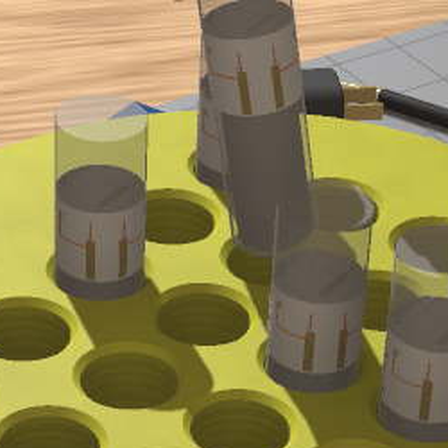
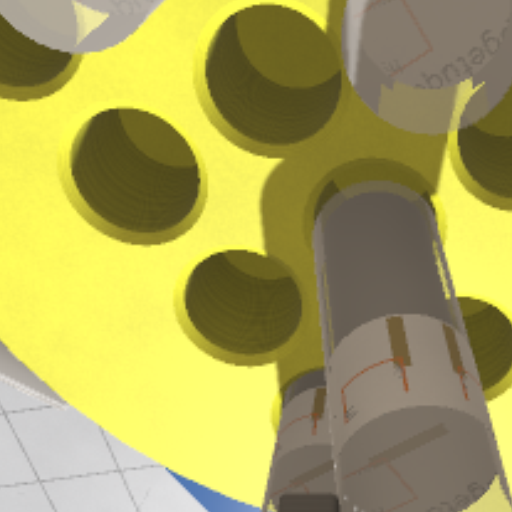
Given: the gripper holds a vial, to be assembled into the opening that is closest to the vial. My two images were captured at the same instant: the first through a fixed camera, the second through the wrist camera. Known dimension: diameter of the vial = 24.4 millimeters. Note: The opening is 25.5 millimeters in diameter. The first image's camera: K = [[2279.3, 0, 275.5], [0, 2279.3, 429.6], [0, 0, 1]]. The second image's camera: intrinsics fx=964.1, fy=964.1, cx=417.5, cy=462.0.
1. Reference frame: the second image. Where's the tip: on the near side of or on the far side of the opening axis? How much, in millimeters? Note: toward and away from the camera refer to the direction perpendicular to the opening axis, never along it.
2 mm to the near side
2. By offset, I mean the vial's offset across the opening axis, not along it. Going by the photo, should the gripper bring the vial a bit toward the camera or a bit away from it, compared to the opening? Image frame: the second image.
A bit away from the camera, 2 mm.
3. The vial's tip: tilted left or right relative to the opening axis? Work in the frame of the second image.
left
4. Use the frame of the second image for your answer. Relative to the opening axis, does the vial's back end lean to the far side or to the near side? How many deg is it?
6.1° to the far side
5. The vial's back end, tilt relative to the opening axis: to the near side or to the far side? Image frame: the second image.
far side
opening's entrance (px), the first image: [272, 257]
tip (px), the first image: [276, 236]
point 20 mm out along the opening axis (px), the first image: [276, 196]
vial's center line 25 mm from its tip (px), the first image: [265, 156]
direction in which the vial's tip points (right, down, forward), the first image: [0.12, 0.81, 0.57]
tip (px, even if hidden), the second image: [375, 235]
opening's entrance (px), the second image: [374, 228]
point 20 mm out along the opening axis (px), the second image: [370, 272]
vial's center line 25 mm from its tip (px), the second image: [388, 309]
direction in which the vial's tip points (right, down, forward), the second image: [-0.13, -0.69, 0.71]
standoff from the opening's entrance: 8 mm
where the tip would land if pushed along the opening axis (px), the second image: [376, 218]
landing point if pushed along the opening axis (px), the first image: [274, 261]
